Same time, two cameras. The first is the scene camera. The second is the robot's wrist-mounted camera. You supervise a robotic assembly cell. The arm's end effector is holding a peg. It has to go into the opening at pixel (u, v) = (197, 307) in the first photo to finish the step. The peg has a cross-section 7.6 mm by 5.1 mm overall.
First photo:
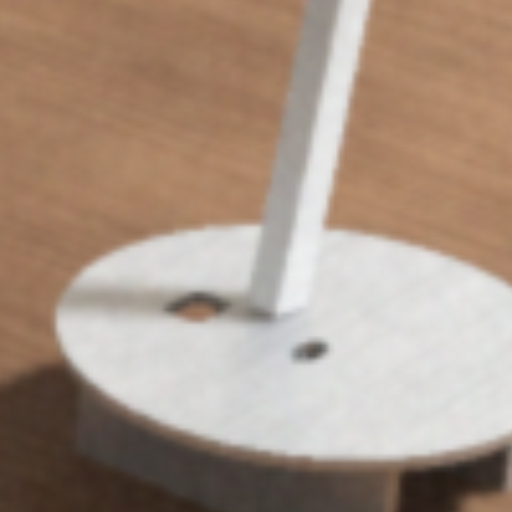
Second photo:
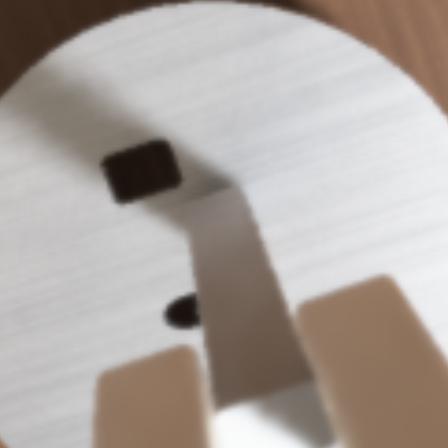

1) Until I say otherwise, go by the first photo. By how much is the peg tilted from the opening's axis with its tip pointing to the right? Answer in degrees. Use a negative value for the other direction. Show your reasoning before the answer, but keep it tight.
Tip at (275, 303)
30 mm back along its center line: (321, 81)
If it were straight, that would be at (301, 89)
The difference has a component of 19.3 px to the right
At about 7.93 px/mm, that's 19.3 / 7.93 = 2.4 mm
Its back end leans asin(2.4 / 30) = 5° that way, so its tip points to the left
=> -5
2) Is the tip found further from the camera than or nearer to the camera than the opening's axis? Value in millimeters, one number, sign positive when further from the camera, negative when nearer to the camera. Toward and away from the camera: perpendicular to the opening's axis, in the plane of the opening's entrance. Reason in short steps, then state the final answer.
The first photo: tip at (275, 303), opening at (197, 307)
The second photo: tip at (219, 214), opening at (141, 171)
Let g be the gap along the axis, d the offset away from the first photo's camera, and s the offset to the right in the first photo
s ≈ 10.0 mm
In the first photo it looks 1.4 mm out along the axis: 0.9 g + 0.44 d = 1.4
In the second photo it looks -0.8 mm out along the axis: 0.24 g - 0.97 d + 0.09 s = -0.8
Solving: g = 0.6 mm, d = 1.9 mm
=> +1.9
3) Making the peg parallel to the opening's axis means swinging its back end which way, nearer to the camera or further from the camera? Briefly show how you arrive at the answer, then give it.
If it were straight, the peg would be seen about 64° from end-on
It's seen about 72° from end-on
Its back end leans 72 - 64 = 8° further from the camera, so its tip points nearer to the camera
=> nearer
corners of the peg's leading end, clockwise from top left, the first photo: (243, 302), (275, 292), (307, 304), (276, 315)
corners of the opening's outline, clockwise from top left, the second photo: (97, 158), (167, 135), (185, 185), (116, 208)
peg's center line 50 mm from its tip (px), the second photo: (246, 317)
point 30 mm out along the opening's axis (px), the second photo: (101, 233)
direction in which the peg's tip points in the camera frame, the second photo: [-0.02, -0.22, 0.98]
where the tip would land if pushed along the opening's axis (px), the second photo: (219, 213)
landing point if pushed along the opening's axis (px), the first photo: (275, 308)
